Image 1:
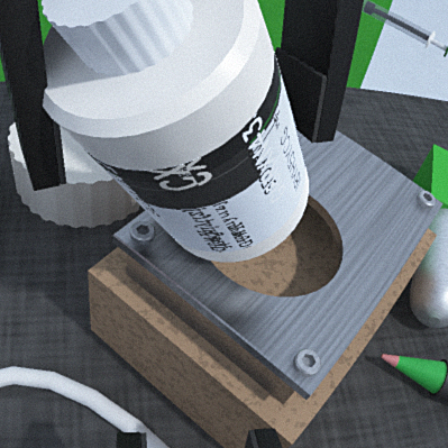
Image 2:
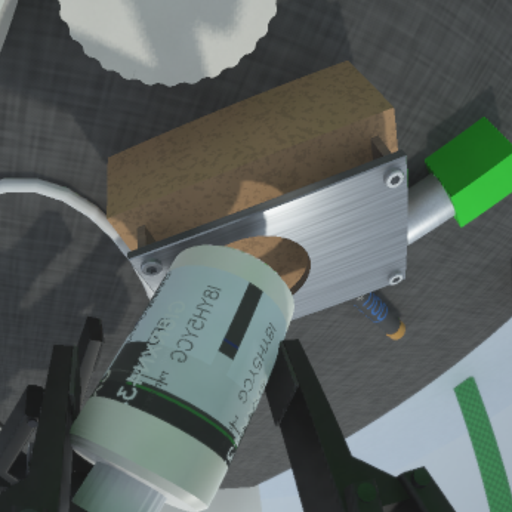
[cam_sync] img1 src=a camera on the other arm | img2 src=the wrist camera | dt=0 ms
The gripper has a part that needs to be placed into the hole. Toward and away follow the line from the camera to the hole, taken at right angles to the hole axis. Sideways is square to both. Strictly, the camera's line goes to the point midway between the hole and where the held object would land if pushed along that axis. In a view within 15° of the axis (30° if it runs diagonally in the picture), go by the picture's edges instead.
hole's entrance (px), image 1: [271, 231]
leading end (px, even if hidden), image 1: [233, 192]
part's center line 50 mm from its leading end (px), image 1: [166, 77]
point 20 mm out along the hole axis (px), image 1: [291, 180]
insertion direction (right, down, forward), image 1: [-0.02, 0.52, 0.85]
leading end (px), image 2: [233, 286]
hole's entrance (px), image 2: [251, 279]
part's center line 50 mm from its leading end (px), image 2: [158, 433]
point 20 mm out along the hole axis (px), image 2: [264, 329]
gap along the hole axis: 9 mm
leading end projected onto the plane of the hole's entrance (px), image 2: [228, 263]
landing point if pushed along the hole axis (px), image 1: [227, 215]

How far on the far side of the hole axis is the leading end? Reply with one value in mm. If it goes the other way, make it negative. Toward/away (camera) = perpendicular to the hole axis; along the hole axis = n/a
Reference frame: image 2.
-11

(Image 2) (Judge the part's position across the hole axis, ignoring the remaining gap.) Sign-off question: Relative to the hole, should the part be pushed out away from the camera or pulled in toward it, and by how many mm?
Out away from the camera, 11 mm

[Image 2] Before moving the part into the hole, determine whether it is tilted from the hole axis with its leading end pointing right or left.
right

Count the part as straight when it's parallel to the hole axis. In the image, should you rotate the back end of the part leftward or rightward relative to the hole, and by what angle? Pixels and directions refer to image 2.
Rightward, 31°
